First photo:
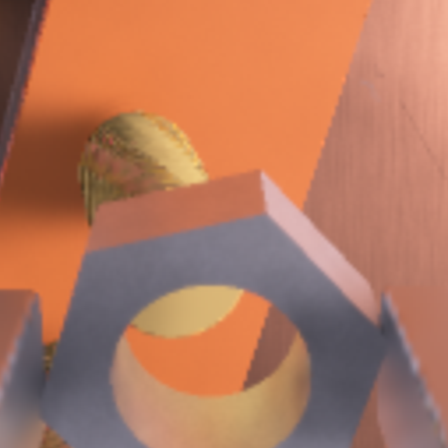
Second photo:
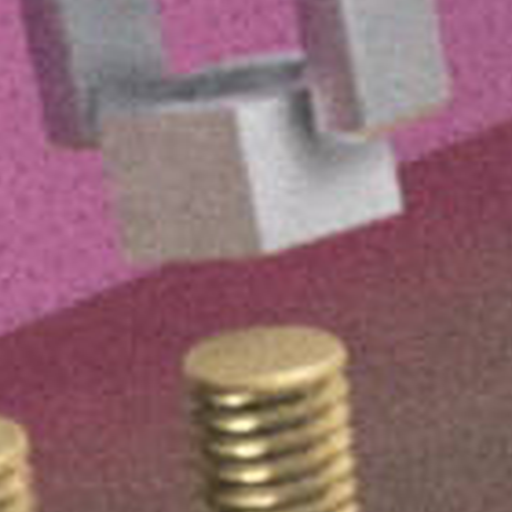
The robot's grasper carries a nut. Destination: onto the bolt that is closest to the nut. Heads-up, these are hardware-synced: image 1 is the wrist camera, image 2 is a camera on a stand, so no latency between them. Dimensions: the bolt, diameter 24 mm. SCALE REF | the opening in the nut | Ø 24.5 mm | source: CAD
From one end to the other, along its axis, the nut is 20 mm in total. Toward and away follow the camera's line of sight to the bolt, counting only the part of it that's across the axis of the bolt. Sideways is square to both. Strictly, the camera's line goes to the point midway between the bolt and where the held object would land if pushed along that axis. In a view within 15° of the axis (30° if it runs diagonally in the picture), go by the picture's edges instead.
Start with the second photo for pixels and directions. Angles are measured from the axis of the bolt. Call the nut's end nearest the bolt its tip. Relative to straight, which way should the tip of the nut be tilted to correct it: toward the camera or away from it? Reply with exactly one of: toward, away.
away
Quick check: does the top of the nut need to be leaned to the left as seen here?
No.
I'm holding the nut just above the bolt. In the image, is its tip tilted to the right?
Yes
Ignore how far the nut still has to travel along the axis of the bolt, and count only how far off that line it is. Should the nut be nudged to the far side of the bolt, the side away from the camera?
Yes
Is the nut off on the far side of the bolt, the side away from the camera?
No
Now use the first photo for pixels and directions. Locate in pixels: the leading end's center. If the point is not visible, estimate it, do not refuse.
(210, 316)
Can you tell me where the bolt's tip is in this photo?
(175, 270)
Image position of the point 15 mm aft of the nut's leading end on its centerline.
(211, 360)
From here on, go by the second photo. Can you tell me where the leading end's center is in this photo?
(263, 222)
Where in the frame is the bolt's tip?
(262, 351)
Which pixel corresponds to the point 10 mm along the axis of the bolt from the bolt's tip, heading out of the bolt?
(256, 285)
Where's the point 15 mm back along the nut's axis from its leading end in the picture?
(243, 119)
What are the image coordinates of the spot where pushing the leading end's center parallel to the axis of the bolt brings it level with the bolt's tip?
(274, 354)
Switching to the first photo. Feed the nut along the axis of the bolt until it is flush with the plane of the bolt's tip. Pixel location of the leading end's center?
(191, 270)
